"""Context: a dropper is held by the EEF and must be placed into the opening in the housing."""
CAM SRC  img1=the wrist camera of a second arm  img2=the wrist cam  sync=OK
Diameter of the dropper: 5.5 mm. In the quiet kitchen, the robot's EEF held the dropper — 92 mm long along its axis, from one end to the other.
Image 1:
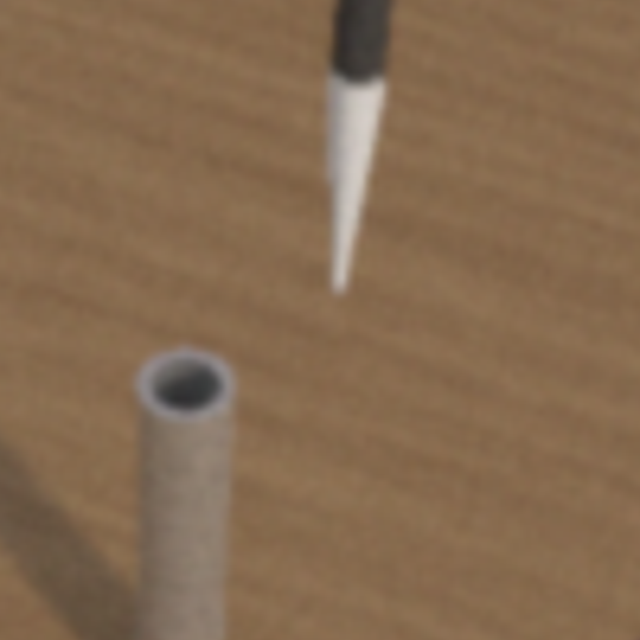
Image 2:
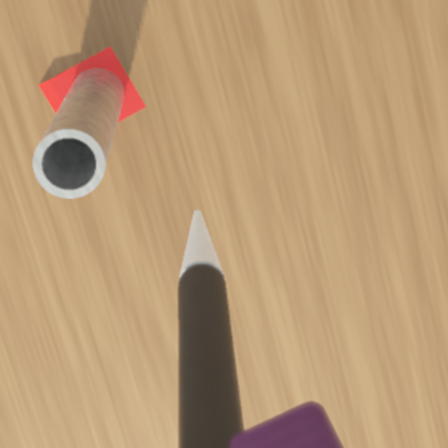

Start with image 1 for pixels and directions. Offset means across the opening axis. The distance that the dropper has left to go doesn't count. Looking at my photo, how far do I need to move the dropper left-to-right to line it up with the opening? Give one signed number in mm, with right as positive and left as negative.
-16 mm
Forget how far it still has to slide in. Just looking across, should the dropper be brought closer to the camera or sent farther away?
closer
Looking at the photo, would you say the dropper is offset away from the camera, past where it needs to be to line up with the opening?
Yes
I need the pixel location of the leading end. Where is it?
[337, 288]
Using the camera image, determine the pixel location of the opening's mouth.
[186, 384]
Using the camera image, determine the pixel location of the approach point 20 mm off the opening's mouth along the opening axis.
[189, 243]
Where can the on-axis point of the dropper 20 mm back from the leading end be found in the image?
[351, 145]
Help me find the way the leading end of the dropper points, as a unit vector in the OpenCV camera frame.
[-0.02, 0.69, 0.72]
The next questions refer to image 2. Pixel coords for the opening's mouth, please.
[69, 164]
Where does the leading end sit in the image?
[197, 213]
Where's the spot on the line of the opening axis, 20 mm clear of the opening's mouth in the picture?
[53, 201]
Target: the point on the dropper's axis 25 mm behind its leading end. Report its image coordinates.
[201, 271]
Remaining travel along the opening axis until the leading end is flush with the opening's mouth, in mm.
4 mm
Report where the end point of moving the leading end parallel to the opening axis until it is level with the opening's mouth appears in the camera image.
[197, 205]
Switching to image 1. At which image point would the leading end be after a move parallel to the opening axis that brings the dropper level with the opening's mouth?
[334, 316]
